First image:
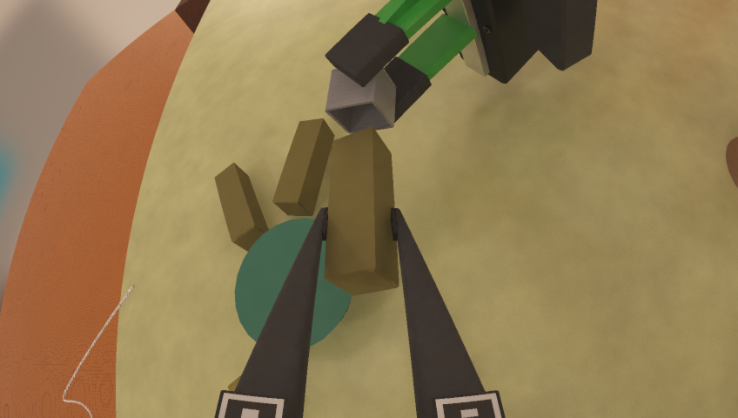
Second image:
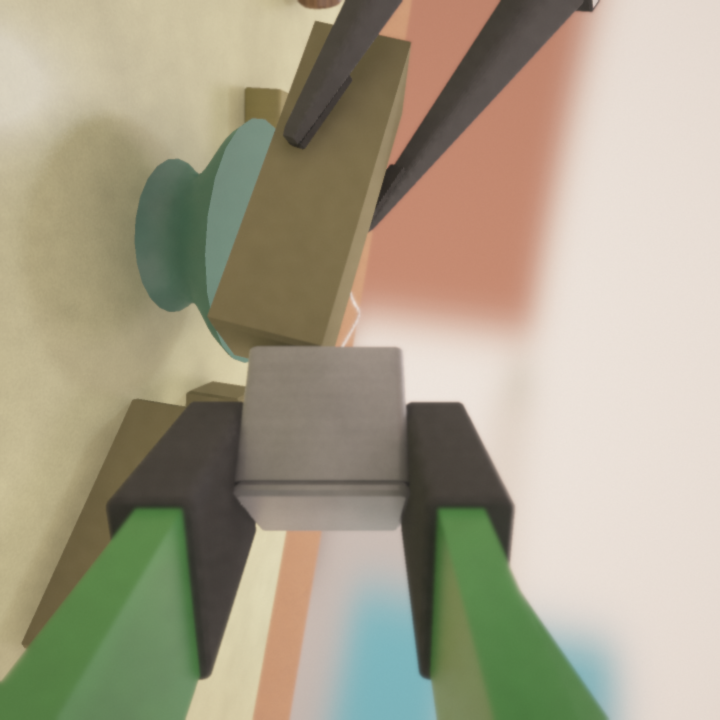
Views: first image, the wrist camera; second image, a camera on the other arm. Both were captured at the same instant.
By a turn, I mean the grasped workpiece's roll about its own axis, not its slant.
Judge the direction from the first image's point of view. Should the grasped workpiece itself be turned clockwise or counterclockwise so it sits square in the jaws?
Clockwise

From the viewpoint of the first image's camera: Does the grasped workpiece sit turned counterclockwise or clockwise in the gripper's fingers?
Counterclockwise

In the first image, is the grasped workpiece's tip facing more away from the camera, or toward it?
Away
